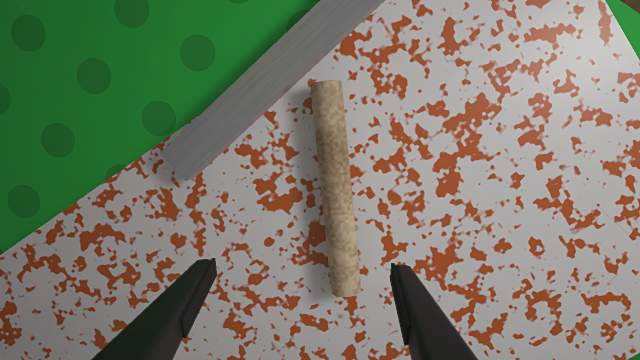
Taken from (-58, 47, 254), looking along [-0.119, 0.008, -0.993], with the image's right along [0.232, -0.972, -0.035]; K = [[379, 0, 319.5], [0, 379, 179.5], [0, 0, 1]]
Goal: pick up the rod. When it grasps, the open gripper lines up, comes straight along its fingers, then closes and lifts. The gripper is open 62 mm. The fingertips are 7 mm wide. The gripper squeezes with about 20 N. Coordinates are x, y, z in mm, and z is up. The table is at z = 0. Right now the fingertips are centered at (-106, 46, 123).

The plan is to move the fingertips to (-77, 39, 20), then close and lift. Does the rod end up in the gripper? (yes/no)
no

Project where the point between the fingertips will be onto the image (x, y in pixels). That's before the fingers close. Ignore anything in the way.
(337, 169)

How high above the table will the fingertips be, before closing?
20 mm

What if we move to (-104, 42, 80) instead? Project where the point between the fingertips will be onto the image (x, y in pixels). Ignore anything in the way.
(320, 234)

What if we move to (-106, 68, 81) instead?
(265, 226)
